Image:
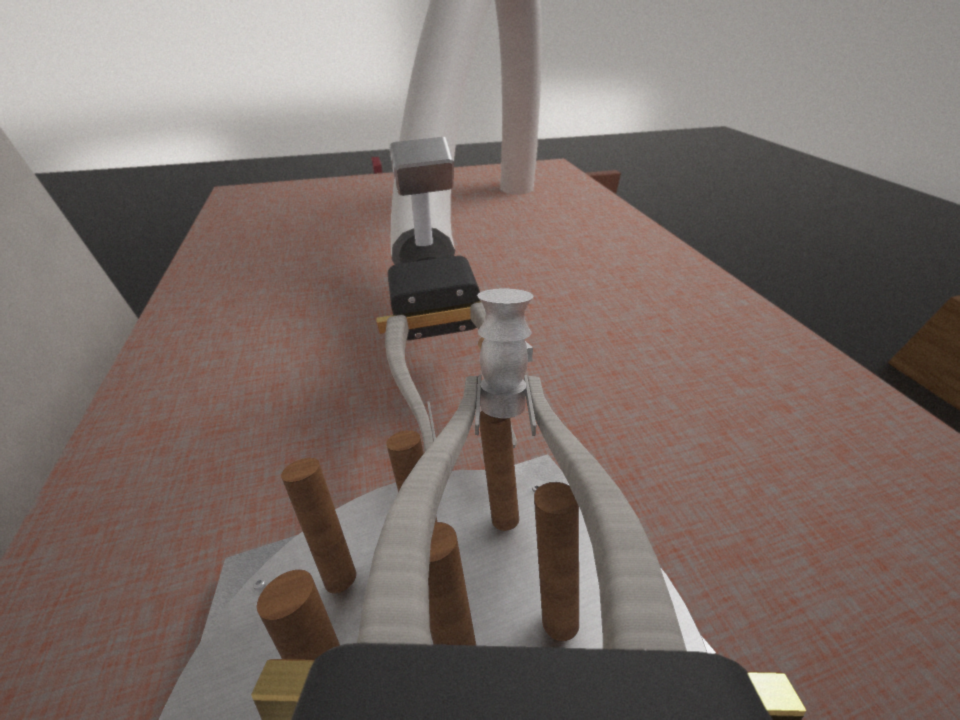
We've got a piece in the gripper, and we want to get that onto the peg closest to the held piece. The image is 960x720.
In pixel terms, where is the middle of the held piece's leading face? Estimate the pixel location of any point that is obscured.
(502, 406)
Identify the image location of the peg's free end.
(494, 414)
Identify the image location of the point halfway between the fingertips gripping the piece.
(502, 379)
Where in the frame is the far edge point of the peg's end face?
(493, 406)
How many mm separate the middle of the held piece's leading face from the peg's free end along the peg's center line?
3.1 mm
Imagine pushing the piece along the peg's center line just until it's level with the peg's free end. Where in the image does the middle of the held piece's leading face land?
(503, 412)
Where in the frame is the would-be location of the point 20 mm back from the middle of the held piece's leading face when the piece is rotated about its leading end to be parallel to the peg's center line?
(498, 364)
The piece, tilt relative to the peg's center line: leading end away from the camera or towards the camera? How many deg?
0 degrees
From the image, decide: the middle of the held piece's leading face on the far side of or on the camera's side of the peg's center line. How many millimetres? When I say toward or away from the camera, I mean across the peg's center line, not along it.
0.7 mm to the far side
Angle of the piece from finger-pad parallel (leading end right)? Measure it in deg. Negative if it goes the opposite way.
0
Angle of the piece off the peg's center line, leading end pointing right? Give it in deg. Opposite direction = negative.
-6
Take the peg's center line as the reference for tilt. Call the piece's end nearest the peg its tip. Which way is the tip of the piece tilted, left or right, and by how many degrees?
Left, 6 degrees
